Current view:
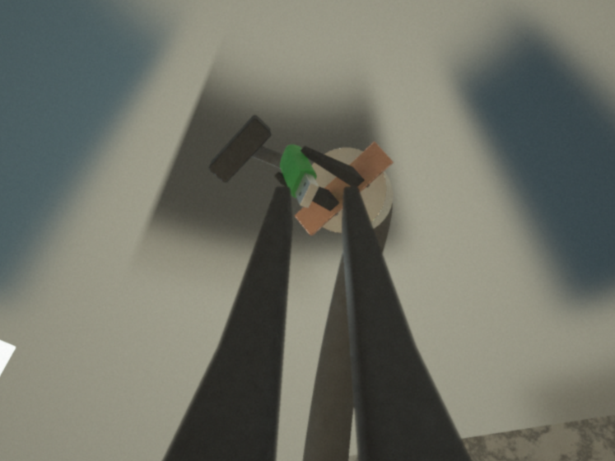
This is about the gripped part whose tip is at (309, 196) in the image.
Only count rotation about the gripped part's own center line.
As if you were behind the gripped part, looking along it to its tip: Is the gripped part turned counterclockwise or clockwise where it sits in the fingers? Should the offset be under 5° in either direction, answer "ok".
Clockwise
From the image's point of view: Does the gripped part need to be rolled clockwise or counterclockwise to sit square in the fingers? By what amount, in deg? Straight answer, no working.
Clockwise, 22°
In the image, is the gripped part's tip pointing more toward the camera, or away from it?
Toward
